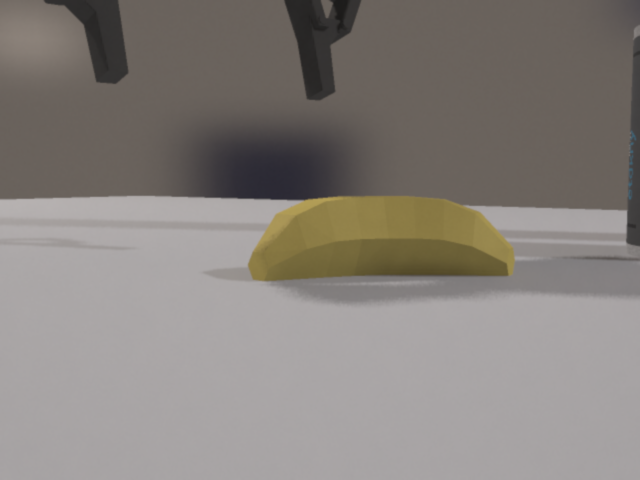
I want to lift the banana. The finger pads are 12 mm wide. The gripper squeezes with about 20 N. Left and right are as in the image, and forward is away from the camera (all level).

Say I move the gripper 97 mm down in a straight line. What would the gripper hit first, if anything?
The table
